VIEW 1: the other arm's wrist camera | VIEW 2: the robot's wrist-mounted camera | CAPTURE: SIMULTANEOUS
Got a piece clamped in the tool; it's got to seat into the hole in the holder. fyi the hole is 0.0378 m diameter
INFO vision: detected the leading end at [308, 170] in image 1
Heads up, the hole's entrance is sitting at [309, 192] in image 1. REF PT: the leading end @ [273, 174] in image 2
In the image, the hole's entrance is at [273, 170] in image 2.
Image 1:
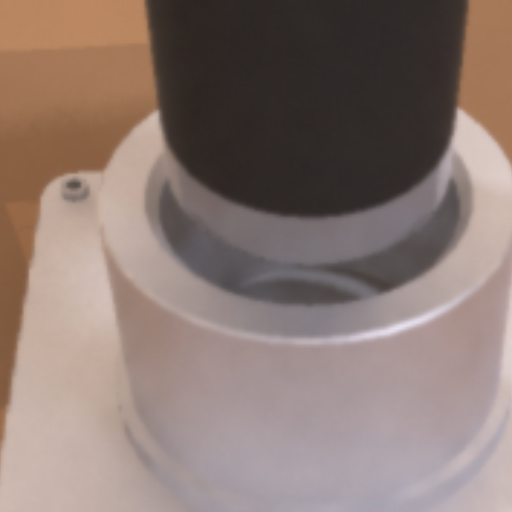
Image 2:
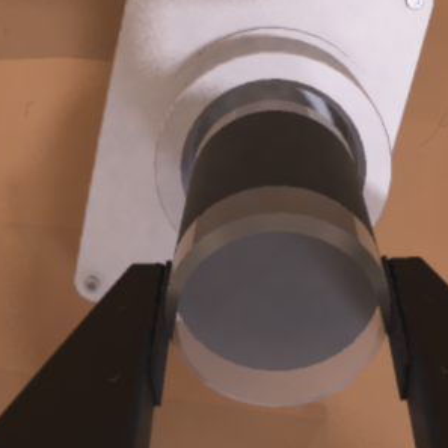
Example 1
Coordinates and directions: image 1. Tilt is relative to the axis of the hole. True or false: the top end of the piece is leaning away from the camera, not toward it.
False

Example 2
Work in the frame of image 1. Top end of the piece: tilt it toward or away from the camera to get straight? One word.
away
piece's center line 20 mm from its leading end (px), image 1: [307, 26]
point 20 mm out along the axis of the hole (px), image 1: [304, 41]
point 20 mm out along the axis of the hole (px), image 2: [274, 198]
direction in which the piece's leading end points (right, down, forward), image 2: [-0.03, -0.41, 0.91]
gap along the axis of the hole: 3 mm
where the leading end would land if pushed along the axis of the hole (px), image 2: [273, 170]
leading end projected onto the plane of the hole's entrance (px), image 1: [309, 191]

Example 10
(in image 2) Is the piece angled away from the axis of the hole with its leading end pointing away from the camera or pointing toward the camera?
toward
